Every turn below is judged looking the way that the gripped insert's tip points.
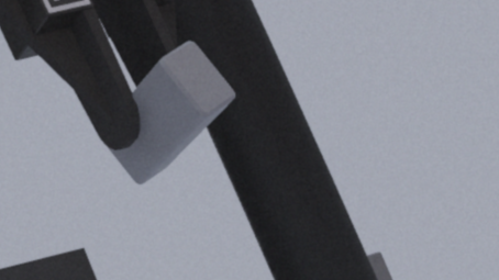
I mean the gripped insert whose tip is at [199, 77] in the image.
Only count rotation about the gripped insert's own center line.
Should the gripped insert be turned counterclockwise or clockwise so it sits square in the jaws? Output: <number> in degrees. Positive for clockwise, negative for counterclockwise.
-15

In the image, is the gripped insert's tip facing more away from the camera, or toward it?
toward
